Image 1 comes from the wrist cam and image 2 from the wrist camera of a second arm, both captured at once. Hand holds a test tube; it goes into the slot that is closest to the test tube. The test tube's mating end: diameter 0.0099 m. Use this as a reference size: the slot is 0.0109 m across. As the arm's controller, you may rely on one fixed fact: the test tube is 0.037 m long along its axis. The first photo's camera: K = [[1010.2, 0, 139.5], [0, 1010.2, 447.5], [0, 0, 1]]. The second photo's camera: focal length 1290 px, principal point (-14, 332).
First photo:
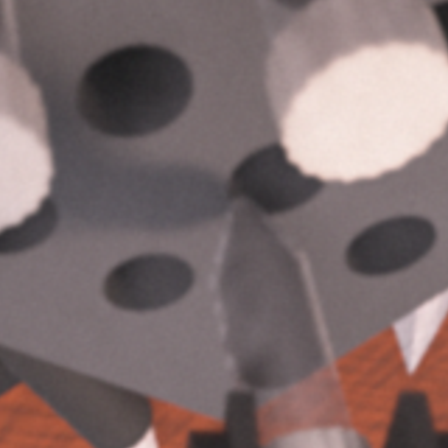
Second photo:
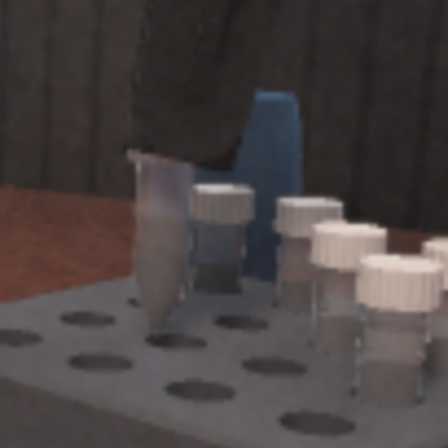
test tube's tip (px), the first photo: (241, 204)
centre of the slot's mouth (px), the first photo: (278, 179)
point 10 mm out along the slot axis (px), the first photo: (299, 255)
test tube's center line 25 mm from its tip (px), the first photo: (290, 406)
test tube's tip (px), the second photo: (156, 334)
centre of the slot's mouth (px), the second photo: (175, 341)
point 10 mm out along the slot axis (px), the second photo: (178, 286)
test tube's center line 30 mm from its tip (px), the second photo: (166, 166)
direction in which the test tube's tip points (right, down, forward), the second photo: [-0.02, 0.97, 0.25]
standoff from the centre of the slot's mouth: 0.2 mm
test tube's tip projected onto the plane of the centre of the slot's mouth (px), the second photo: (156, 335)
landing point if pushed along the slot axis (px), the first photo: (241, 203)
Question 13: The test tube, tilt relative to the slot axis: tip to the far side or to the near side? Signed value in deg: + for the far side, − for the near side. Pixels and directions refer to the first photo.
0
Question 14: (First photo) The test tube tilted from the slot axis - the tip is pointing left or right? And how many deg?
0°
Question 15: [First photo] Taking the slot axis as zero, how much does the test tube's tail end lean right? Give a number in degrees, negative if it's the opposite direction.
0
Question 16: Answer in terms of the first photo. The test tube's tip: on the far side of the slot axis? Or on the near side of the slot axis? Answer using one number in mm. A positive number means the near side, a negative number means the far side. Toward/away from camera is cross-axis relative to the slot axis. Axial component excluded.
-1.9
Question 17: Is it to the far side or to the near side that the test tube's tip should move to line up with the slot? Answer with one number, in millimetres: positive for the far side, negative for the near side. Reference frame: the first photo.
-1.9
